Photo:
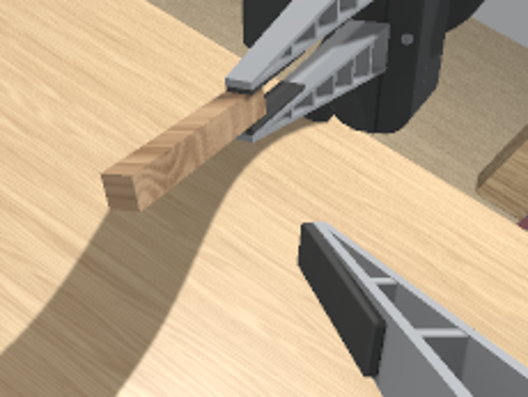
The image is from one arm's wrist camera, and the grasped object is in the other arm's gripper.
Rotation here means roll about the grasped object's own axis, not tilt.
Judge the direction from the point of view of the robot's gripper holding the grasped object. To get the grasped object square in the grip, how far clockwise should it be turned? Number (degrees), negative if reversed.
-10.5
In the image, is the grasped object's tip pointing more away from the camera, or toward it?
Toward
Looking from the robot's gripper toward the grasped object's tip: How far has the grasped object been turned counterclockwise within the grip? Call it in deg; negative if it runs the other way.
-10.5
